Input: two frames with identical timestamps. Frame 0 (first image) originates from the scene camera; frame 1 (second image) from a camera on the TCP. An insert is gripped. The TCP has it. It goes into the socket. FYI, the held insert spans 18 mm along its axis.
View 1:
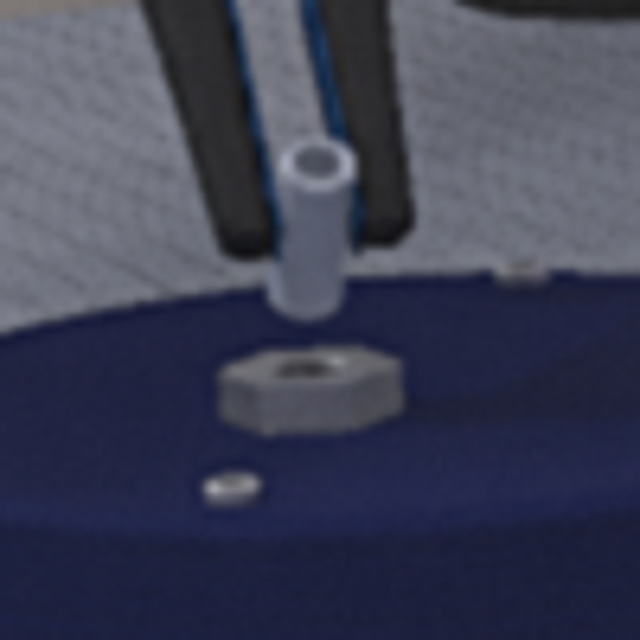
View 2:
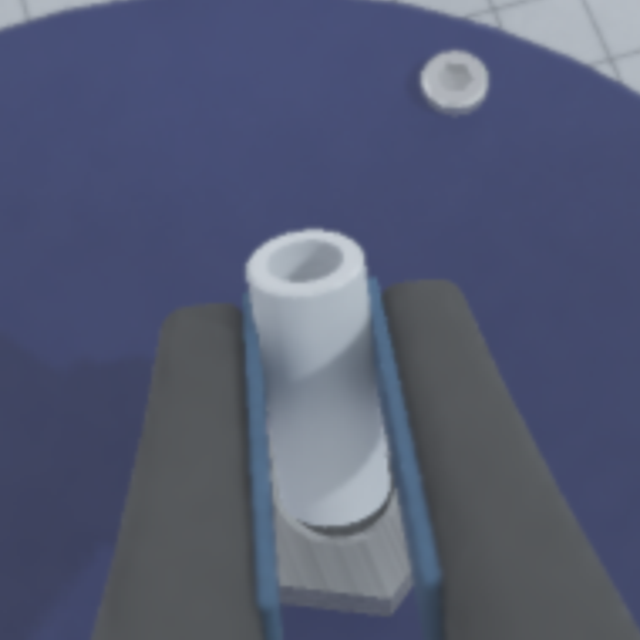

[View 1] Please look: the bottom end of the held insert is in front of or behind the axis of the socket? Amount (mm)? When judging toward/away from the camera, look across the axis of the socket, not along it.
3 mm behind

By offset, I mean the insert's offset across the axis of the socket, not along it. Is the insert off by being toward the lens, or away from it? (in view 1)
Away from the lens, 3 mm.

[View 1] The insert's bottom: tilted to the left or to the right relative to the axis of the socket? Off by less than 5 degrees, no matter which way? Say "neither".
left

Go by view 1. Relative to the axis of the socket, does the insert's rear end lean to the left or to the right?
right

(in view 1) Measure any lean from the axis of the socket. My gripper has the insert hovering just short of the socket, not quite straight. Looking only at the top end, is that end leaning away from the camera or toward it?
Toward the camera.

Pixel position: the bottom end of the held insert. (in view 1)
(304,293)

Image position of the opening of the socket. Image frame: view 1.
(309,367)

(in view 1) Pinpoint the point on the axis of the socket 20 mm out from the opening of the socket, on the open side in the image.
(297,169)

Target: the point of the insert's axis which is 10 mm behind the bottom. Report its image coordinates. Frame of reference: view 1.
(312,220)

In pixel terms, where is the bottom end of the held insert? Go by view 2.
(334,488)

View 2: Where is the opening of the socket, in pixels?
(338,477)

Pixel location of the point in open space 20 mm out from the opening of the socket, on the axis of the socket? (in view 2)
(332,376)

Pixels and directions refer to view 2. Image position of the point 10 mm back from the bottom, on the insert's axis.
(318,364)

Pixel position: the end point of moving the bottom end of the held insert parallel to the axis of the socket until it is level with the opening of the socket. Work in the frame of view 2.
(336,518)

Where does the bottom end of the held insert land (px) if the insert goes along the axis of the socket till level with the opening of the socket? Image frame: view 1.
(308,361)
